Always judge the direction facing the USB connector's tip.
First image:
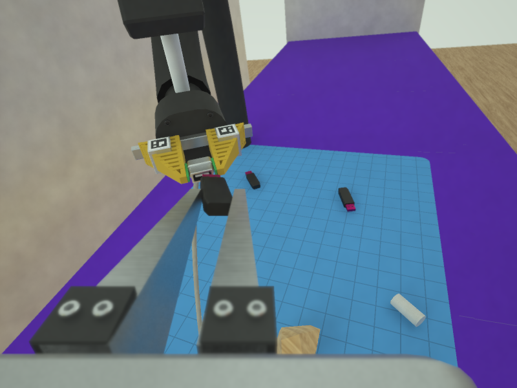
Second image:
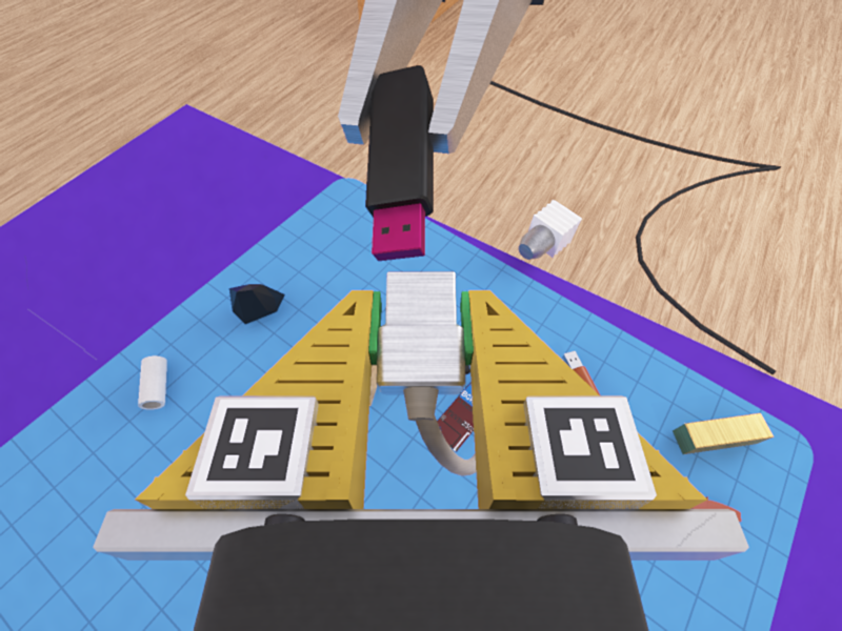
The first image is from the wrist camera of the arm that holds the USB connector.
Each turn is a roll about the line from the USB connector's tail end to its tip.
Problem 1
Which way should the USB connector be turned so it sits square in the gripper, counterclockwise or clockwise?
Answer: Clockwise

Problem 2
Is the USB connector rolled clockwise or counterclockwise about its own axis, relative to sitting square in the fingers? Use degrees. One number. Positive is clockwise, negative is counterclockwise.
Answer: -7
